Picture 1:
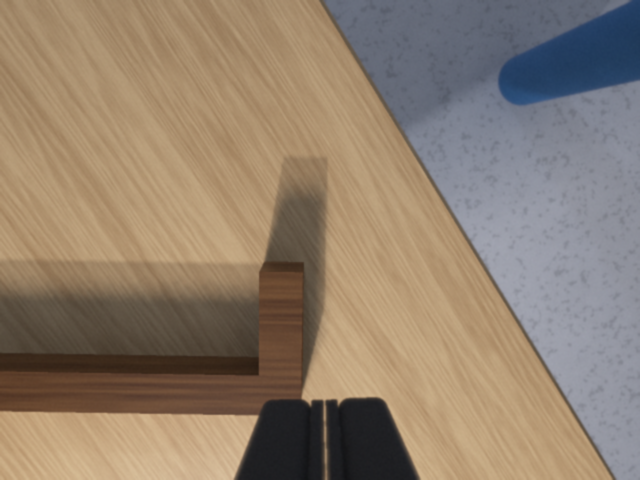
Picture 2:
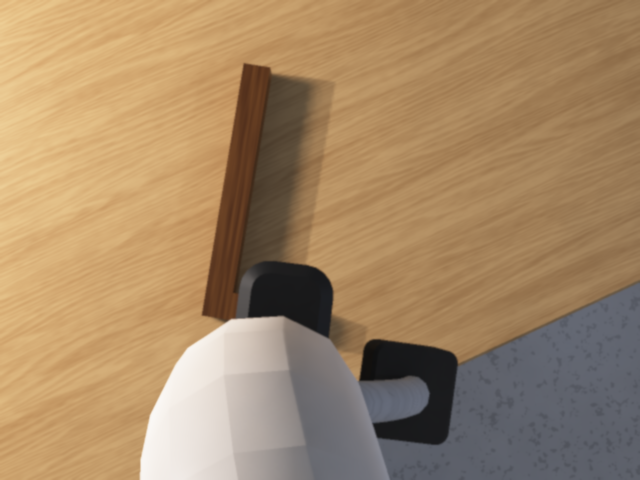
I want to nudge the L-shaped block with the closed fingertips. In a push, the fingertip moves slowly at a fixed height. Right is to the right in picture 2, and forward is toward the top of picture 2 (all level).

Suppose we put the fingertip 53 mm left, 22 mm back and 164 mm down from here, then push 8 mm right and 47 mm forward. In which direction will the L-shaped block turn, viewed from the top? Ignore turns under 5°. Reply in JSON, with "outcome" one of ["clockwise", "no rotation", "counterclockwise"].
{"outcome": "no rotation"}
